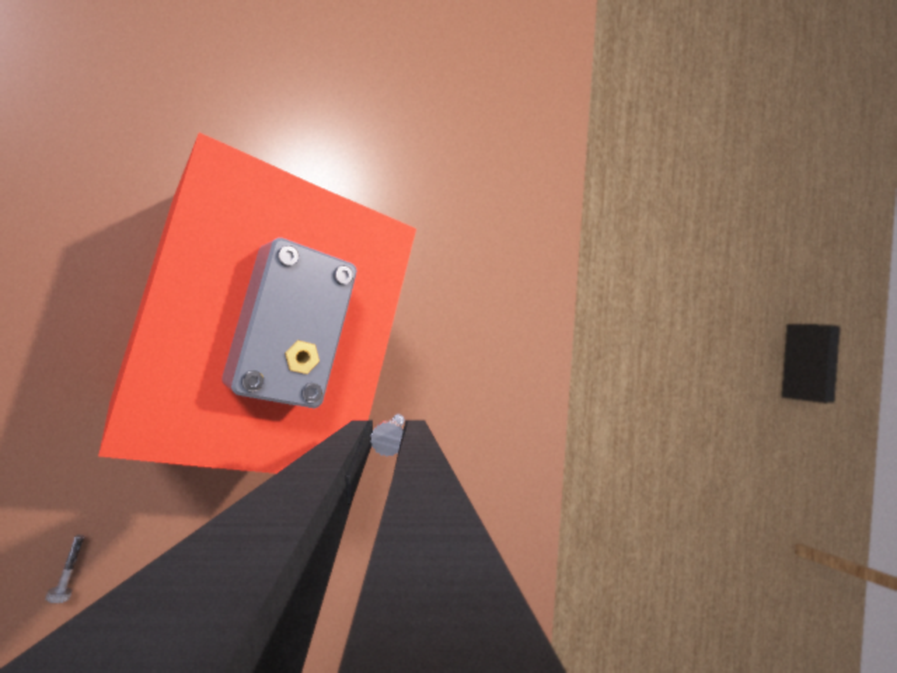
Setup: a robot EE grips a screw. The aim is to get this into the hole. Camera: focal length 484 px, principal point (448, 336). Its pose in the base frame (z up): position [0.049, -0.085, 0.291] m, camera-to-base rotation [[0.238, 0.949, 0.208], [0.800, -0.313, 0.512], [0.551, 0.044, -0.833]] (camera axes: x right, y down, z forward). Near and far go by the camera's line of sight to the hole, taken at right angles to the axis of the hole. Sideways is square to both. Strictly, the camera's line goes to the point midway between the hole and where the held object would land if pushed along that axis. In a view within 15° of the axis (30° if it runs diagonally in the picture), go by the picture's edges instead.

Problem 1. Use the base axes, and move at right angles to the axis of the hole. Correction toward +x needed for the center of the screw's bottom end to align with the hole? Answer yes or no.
No
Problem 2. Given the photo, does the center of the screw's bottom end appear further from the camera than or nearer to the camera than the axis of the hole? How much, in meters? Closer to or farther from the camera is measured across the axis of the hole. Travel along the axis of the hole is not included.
0.0326 m further
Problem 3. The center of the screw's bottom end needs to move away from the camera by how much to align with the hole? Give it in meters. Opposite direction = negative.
-0.0326
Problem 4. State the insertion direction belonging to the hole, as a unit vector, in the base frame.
[0.00, 0.00, -1.00]
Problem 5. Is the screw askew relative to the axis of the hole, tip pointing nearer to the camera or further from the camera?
Further
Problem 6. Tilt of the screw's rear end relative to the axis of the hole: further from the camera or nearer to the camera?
Nearer
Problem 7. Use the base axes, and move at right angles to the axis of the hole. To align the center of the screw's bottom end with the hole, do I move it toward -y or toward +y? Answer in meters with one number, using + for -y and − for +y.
0.0193
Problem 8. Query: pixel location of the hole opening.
(303, 357)
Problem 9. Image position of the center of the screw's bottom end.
(398, 420)
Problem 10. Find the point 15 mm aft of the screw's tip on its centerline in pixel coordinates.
(393, 429)
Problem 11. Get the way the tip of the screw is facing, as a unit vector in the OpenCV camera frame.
[0.00, -0.01, 1.00]
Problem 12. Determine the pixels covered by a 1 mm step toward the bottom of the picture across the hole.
3.0
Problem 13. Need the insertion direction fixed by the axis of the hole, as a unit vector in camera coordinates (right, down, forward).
[-0.55, -0.04, 0.83]
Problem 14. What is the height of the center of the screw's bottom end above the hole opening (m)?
0.0181
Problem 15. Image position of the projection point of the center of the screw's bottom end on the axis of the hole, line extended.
(321, 362)
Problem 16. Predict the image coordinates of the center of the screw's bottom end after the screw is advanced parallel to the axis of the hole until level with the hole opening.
(375, 410)
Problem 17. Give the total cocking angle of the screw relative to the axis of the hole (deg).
34
